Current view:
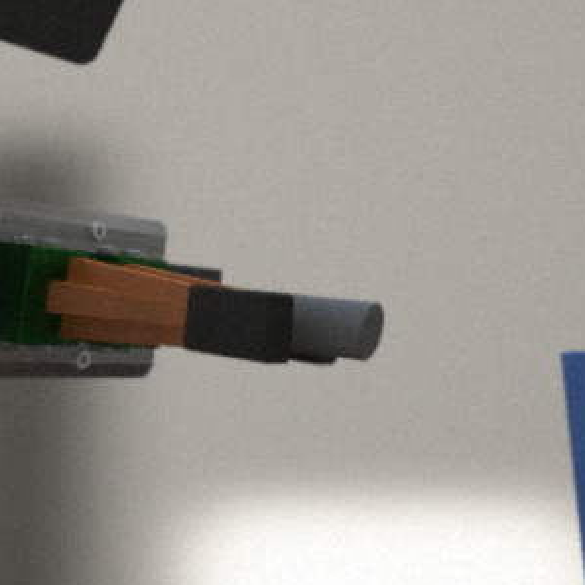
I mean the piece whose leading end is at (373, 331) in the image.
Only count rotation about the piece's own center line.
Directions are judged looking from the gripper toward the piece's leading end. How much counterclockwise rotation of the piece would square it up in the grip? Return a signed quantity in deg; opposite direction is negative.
-25.1
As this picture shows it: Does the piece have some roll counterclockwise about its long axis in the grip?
no
